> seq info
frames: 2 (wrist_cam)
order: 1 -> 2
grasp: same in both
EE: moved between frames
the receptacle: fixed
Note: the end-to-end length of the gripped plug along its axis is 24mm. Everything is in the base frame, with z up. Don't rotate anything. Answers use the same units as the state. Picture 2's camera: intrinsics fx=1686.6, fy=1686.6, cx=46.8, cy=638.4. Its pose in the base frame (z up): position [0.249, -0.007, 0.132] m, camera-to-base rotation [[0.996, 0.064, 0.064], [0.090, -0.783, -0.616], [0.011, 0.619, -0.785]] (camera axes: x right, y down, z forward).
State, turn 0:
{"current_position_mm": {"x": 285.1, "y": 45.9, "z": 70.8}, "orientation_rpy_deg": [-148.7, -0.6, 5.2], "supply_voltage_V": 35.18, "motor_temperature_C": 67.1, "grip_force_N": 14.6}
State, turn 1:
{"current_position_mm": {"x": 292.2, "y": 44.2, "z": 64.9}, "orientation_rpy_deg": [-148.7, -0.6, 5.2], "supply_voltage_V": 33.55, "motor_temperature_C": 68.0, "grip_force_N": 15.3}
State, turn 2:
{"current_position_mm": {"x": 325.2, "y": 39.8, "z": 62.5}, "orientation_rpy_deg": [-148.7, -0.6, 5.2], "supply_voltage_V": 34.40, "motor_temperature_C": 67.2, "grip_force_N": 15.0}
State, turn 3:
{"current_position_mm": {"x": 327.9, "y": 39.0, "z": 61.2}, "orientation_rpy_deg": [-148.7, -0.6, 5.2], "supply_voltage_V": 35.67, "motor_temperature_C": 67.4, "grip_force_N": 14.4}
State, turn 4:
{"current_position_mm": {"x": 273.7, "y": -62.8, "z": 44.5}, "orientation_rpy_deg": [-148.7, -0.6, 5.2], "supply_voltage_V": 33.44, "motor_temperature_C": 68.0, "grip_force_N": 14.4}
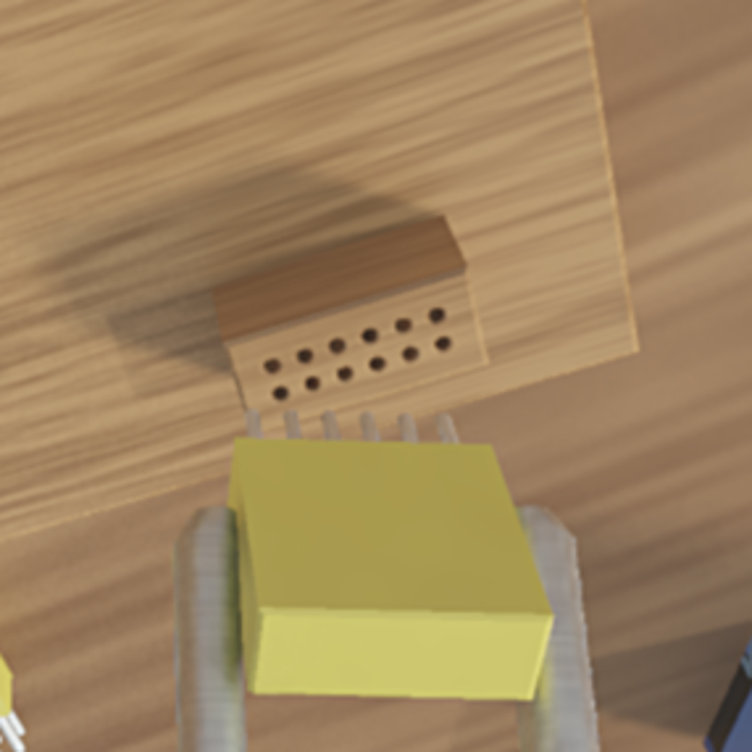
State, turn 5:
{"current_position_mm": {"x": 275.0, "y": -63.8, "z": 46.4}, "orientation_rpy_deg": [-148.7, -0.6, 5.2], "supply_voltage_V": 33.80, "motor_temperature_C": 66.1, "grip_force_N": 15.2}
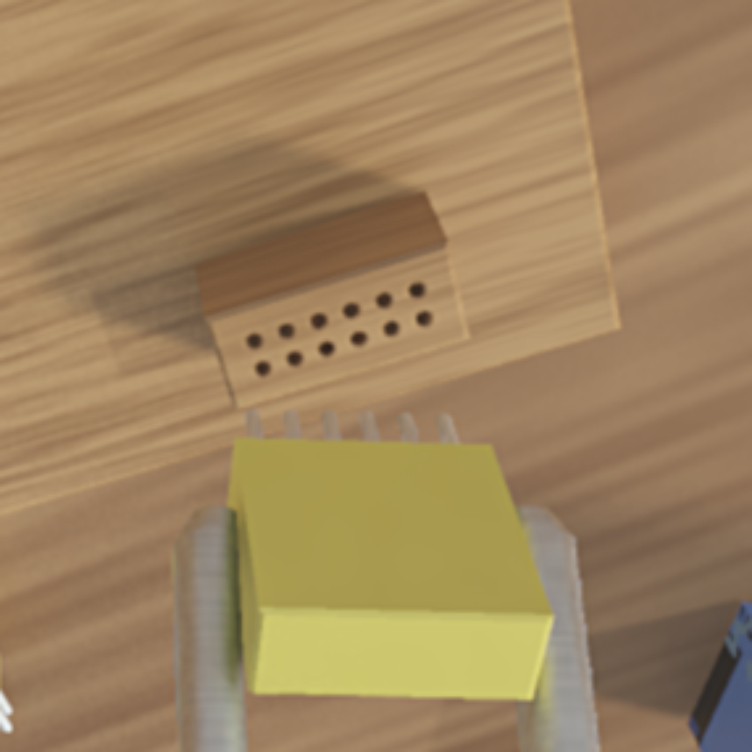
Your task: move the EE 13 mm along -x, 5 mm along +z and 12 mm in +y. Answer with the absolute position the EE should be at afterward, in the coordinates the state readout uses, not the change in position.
{"x": 262.0, "y": -51.8, "z": 51.4}
